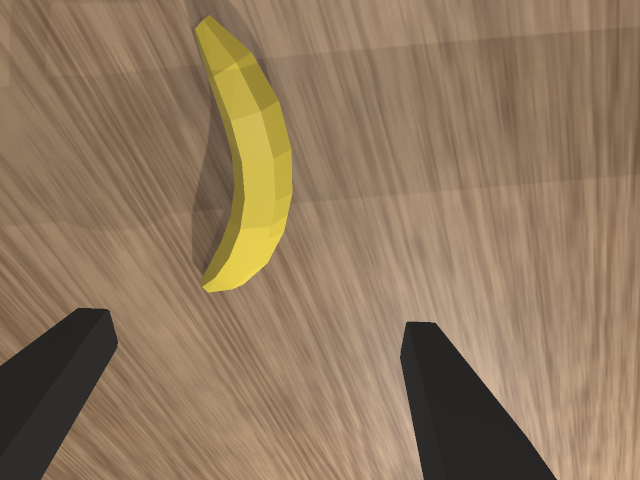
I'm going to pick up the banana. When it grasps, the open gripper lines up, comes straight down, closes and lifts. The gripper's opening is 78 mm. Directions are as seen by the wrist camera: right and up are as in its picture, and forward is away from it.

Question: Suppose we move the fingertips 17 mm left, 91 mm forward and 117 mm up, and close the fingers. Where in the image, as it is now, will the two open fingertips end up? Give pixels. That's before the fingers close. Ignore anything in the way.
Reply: (170, 46) and (331, 54)

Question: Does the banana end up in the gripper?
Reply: No.
